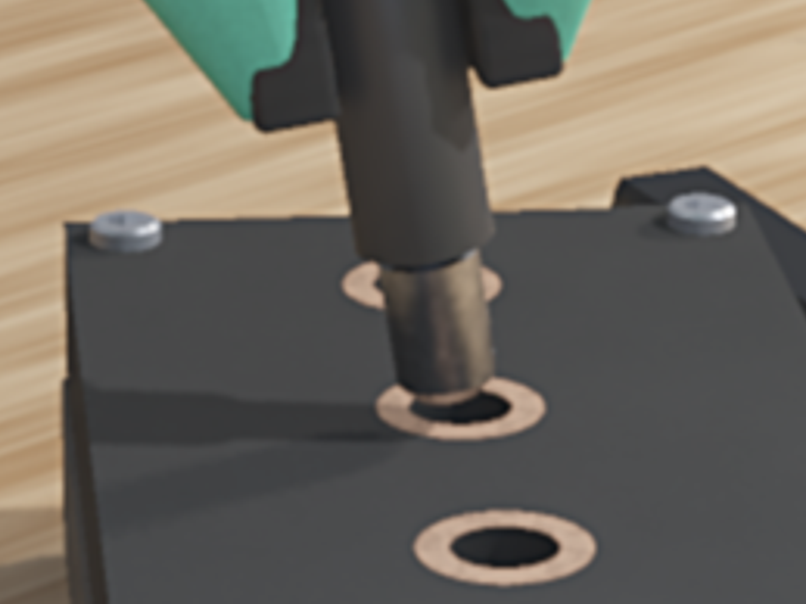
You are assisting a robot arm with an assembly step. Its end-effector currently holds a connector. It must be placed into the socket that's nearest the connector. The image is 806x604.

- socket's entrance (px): (460, 407)
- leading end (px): (449, 388)
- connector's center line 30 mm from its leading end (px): (396, 63)
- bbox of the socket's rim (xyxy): [407, 387, 513, 426]
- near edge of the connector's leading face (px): (449, 402)
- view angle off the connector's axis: 67 degrees
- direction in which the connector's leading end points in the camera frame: [0.08, 0.92, 0.38]
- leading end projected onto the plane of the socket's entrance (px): (448, 425)
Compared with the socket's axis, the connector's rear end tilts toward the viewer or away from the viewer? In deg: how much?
toward, 2 degrees
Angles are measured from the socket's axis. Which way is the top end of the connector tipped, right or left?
It's tipped left.
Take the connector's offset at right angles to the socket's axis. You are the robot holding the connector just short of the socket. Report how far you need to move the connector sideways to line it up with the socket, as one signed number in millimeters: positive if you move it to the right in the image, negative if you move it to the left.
+1 mm
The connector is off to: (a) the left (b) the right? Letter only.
a
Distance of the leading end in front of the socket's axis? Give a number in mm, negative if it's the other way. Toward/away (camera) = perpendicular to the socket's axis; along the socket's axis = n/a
4
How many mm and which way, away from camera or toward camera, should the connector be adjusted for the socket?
4 mm away from the camera.
